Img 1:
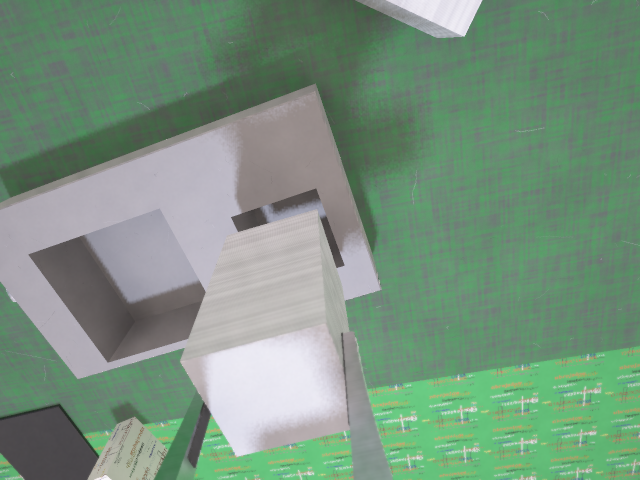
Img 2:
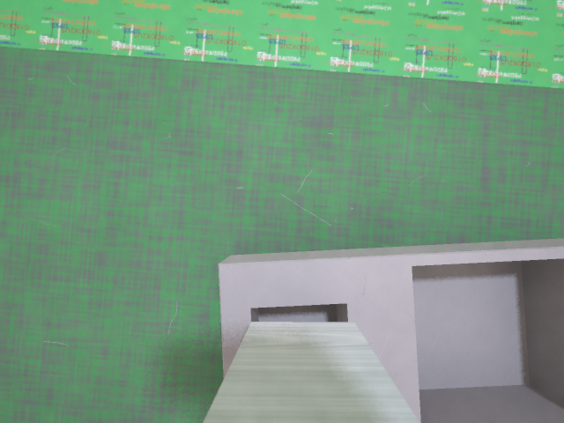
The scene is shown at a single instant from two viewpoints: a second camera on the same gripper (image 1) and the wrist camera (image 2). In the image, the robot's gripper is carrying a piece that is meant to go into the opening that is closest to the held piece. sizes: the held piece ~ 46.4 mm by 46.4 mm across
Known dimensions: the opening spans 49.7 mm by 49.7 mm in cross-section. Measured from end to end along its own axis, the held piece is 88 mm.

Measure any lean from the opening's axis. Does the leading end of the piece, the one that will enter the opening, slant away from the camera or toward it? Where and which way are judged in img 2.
away

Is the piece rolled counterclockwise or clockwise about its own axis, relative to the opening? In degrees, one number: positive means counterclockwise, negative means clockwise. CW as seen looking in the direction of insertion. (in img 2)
-2.6
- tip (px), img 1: [286, 261]
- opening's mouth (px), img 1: [289, 242]
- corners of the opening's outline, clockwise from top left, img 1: [230, 217], [316, 188], [344, 265], [265, 289]
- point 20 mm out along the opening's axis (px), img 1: [287, 258]
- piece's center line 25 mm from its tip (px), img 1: [285, 288]
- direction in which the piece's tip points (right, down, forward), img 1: [-0.04, -0.45, 0.89]
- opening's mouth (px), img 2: [301, 354]
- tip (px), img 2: [303, 374]
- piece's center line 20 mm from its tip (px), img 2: [304, 394]
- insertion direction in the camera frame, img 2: [0.01, 0.02, 1.00]
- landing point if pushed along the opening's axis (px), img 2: [300, 354]
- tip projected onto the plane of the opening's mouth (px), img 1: [289, 241]
